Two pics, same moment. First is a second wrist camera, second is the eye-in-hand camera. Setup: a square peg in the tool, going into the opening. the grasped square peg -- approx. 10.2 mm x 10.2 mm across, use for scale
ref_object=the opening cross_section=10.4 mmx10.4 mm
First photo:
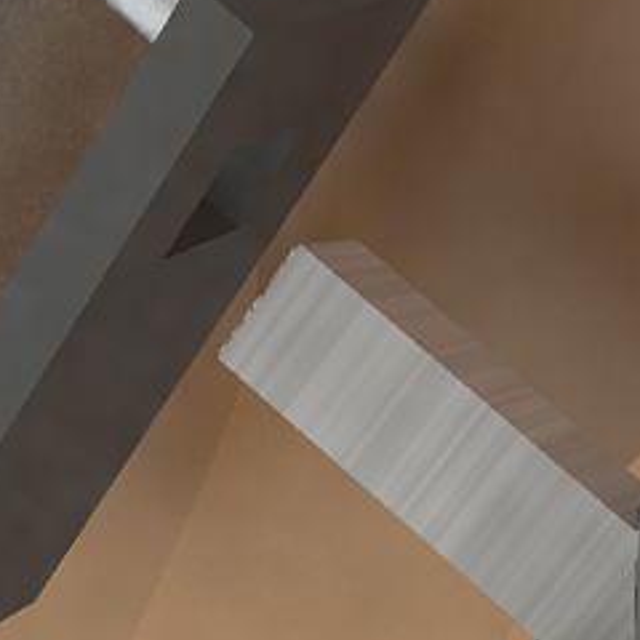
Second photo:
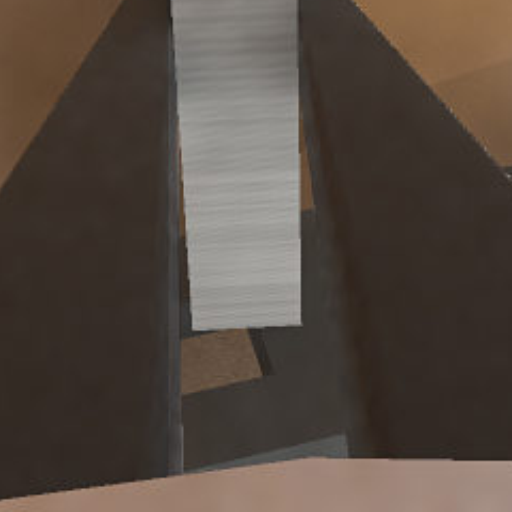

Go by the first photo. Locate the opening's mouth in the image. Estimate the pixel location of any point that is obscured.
[236, 190]

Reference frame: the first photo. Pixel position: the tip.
[285, 294]

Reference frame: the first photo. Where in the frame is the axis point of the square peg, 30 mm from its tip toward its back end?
[603, 568]

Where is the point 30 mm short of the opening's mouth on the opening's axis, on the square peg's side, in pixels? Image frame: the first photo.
[549, 466]

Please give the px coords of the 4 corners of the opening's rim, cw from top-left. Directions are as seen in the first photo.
[232, 149], [307, 122], [239, 228], [162, 260]

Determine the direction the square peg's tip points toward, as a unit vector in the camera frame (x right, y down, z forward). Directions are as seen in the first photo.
[-0.76, -0.62, 0.21]

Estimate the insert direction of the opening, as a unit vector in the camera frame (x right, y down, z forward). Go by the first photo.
[-0.75, -0.63, 0.18]

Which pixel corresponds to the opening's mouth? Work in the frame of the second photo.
[208, 341]

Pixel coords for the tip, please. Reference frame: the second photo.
[244, 285]

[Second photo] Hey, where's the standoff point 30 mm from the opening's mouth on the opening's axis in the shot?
[203, 123]

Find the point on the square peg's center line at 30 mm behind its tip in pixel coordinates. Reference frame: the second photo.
[235, 64]

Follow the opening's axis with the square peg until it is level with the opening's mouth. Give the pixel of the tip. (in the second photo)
[244, 335]

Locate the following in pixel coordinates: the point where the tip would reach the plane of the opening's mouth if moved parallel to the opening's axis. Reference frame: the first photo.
[210, 228]

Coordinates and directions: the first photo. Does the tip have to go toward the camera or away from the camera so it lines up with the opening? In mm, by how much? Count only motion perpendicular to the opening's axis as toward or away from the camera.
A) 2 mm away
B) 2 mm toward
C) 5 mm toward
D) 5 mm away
B

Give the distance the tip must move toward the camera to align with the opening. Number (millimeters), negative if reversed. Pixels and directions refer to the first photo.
2

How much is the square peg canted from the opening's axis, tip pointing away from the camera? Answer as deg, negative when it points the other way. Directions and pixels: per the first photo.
2

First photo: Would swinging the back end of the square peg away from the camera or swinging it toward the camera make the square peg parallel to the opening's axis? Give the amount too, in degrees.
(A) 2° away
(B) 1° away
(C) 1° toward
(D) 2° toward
A

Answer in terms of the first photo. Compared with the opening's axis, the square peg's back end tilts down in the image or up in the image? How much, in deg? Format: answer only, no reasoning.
Up, 1°

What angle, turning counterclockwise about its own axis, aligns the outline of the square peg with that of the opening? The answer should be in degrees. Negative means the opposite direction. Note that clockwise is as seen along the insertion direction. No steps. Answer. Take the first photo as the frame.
12

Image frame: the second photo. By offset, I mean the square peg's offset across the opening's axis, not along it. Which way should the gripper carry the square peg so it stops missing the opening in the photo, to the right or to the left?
It should carry it to the left.

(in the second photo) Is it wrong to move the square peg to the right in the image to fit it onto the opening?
Yes
